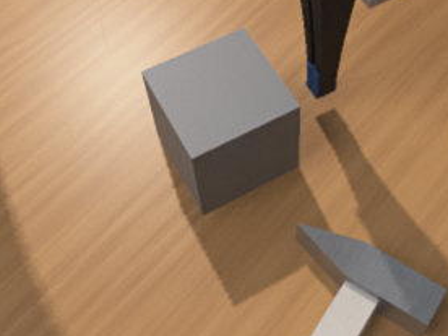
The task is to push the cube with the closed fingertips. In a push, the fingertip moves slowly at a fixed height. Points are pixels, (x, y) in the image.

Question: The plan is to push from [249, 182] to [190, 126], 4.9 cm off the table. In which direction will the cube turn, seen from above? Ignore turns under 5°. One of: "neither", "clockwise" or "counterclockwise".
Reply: clockwise
